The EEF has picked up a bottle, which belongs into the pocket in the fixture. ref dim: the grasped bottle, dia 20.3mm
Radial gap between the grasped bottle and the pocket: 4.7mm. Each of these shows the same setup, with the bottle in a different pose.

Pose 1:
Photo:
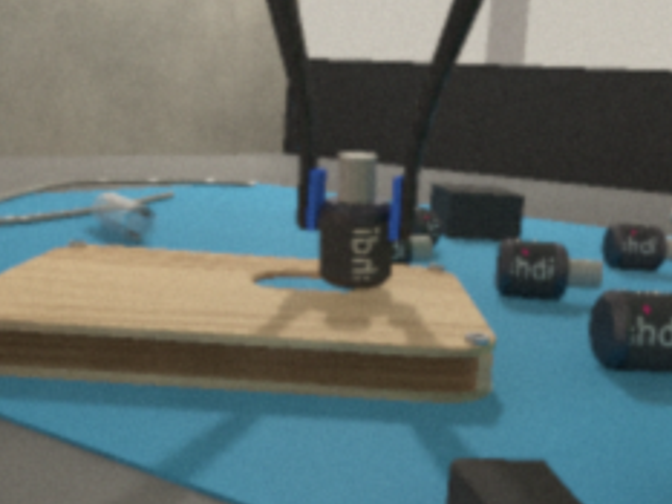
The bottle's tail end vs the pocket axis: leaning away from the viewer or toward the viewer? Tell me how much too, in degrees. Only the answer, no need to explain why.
Toward, 5.0 degrees
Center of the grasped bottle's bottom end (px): [354, 280]
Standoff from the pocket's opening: 1.6 mm

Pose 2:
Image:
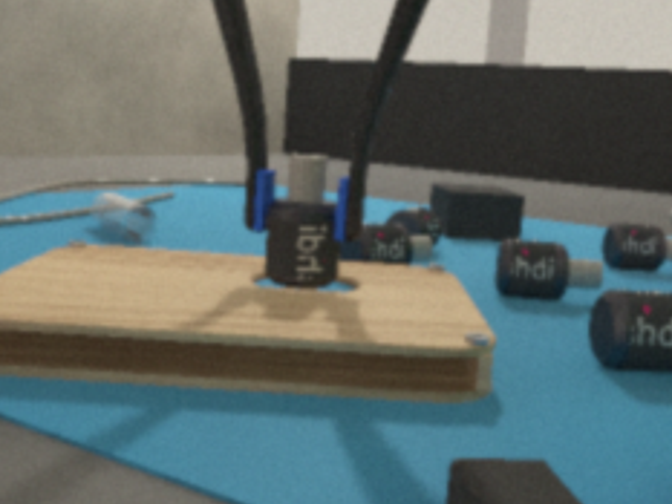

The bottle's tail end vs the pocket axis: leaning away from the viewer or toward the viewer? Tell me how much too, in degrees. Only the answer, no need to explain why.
0.0 degrees
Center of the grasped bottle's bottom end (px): [300, 282]
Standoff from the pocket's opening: 0.2 mm

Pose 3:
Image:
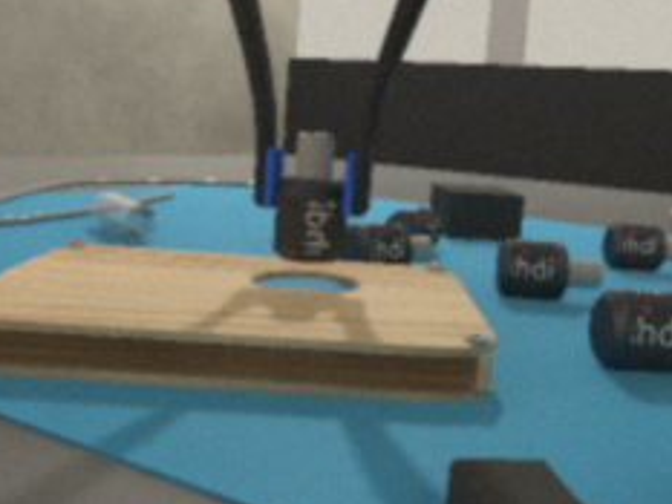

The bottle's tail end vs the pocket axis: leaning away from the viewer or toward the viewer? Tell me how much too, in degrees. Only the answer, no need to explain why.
Away, 0.1 degrees
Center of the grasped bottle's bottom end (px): [308, 258]
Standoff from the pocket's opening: 6.1 mm
